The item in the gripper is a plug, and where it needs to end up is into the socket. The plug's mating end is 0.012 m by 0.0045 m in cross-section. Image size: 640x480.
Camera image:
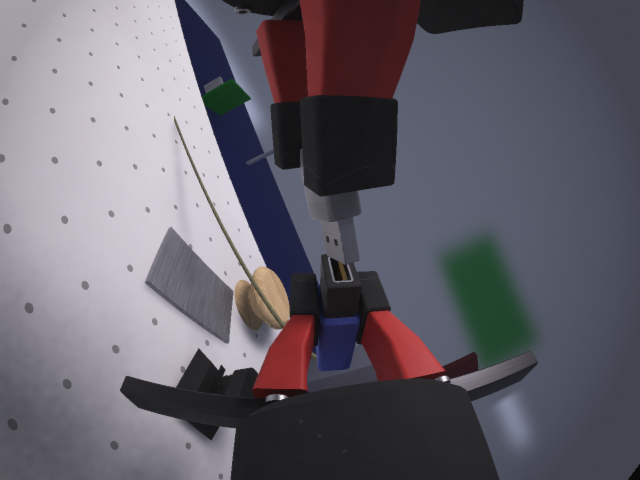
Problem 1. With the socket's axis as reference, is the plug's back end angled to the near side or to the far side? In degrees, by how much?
14° to the far side
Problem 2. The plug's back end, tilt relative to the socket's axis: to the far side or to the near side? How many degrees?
14° to the far side
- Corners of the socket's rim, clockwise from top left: (329, 257), (344, 257), (351, 280), (335, 281)
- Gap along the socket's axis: 7.2 mm
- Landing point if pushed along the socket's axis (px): (340, 278)
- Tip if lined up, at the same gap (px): (341, 248)
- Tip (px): (342, 258)
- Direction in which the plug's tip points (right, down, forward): [0.20, 0.96, 0.20]
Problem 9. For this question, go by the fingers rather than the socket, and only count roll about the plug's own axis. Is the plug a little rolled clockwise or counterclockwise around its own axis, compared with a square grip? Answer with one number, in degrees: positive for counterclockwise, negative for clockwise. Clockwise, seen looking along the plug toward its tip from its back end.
1
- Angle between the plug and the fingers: 18°
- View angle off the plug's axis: 71°
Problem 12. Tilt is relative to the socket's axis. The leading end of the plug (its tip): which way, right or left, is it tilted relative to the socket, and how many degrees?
Right, 14°
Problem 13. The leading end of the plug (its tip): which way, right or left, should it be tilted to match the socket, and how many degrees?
Left, 14°
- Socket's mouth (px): (339, 268)
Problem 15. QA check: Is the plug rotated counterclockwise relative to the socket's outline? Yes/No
Yes
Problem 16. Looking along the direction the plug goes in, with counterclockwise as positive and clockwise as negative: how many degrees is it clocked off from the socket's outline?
18°
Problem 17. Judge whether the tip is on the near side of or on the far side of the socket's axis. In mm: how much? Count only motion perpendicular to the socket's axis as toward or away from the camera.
5.0 mm to the near side
